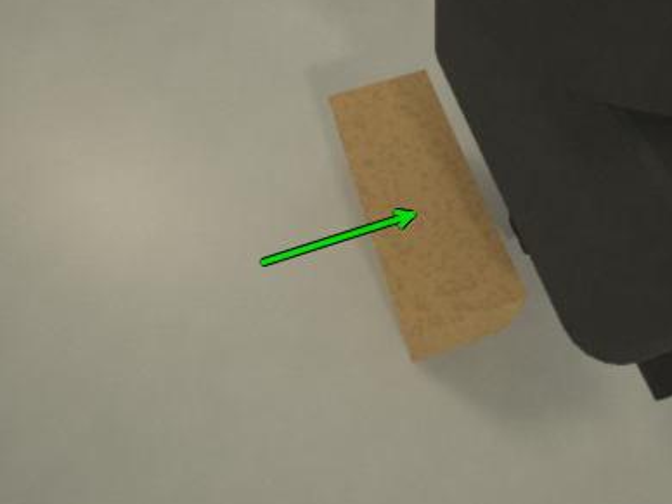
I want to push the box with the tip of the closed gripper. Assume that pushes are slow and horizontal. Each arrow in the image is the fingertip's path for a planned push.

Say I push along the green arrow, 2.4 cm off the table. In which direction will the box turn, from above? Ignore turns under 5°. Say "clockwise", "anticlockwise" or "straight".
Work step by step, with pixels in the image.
The push goes from (263, 262) to (411, 214).
In the image, it goes mostly right.
The center of mass is at (418, 214).
The push's line passes through the center of mass.
Pushing right, through the center of mass, slides it with almost no turn.
Answer: straight
